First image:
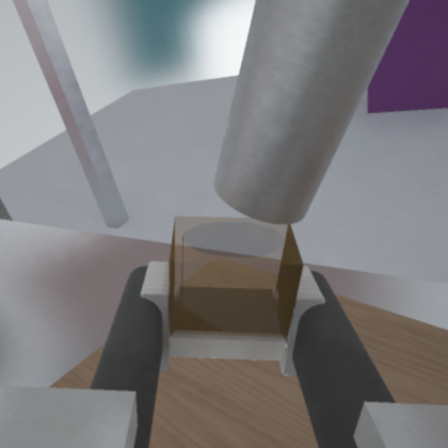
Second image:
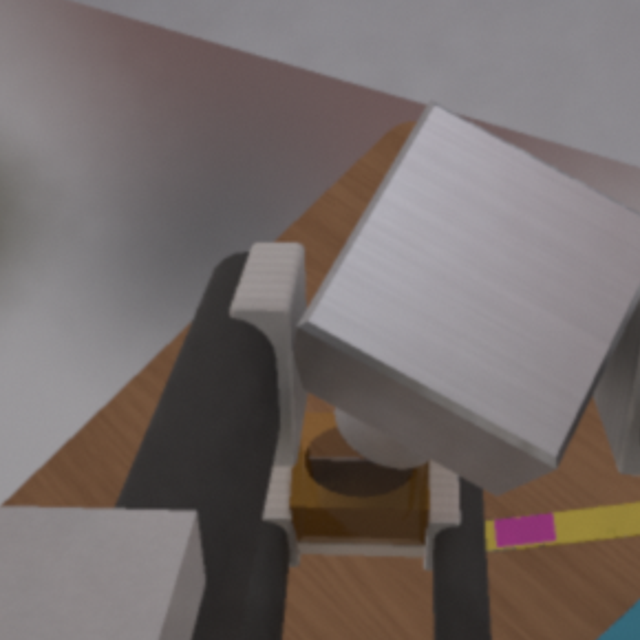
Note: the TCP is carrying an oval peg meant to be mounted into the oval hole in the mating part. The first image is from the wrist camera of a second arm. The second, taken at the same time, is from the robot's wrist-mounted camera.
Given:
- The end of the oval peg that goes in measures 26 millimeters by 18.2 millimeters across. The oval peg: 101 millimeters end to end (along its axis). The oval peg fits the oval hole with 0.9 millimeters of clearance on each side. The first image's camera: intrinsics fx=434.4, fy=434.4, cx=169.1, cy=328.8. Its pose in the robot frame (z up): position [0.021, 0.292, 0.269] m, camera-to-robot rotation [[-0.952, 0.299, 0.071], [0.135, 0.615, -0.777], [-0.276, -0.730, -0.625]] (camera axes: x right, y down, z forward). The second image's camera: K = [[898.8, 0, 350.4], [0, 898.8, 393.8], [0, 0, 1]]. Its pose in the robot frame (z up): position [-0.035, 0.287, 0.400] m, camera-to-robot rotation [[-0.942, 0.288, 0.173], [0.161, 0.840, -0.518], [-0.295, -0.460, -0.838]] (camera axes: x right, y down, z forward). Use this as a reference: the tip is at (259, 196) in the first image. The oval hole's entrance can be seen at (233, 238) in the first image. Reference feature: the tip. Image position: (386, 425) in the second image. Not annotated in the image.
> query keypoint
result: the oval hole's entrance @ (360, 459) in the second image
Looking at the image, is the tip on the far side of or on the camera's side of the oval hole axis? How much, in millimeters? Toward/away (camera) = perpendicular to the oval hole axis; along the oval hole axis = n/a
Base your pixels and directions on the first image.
4.6 mm to the far side
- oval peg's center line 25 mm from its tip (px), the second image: (402, 403)
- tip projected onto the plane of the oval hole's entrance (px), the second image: (386, 445)
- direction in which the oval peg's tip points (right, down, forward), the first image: [-0.11, 0.54, 0.83]

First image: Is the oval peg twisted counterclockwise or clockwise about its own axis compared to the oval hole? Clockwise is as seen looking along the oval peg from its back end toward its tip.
clockwise

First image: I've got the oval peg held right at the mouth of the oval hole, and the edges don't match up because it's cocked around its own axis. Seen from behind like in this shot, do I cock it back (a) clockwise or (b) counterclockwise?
b
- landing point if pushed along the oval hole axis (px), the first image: (254, 232)
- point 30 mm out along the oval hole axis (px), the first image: (245, 120)
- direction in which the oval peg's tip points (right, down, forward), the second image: [-0.10, 0.22, 0.97]

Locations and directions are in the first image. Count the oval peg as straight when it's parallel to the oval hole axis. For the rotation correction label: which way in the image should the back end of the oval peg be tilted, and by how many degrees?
Left, 9°

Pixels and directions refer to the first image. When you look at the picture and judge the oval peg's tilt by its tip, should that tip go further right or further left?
The tip should go further right.

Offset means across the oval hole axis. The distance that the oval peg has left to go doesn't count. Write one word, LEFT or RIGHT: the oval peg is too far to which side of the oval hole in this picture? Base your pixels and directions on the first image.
RIGHT

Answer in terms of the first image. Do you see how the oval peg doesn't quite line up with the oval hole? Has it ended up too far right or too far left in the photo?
It's ended up too far right.

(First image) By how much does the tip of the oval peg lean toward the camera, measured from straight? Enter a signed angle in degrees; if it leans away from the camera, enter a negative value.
-15°
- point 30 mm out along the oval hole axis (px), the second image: (358, 399)

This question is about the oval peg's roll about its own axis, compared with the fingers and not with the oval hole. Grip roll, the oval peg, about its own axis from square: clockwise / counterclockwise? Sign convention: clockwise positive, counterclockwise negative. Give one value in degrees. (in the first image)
27
